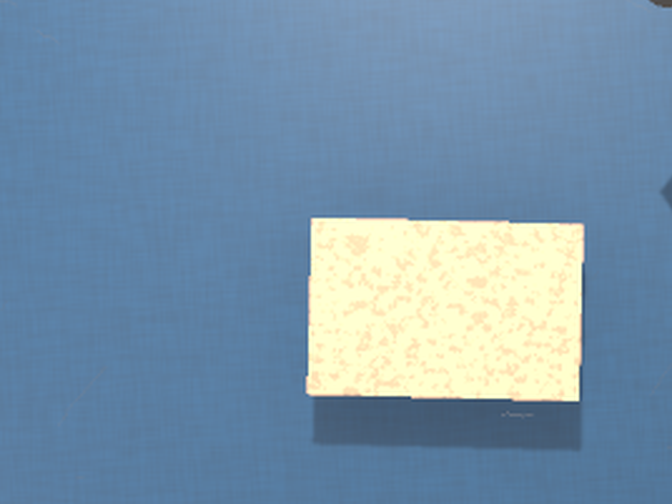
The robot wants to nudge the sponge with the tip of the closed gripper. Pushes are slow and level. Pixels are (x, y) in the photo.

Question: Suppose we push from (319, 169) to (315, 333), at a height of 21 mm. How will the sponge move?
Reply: It slides, and turns counterclockwise by about 35° (seen from above).
